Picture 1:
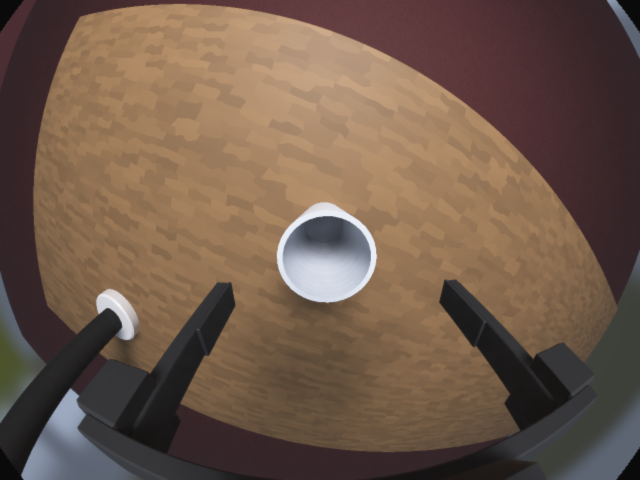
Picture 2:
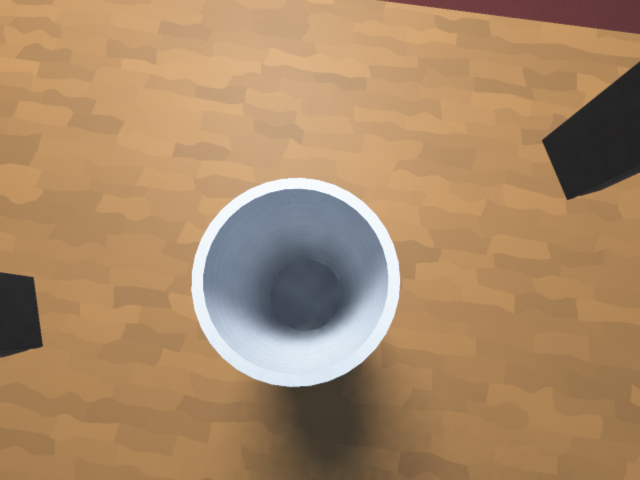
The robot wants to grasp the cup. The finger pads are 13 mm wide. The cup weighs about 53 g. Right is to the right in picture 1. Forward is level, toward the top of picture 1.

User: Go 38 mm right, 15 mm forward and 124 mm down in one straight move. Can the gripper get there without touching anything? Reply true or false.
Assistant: false
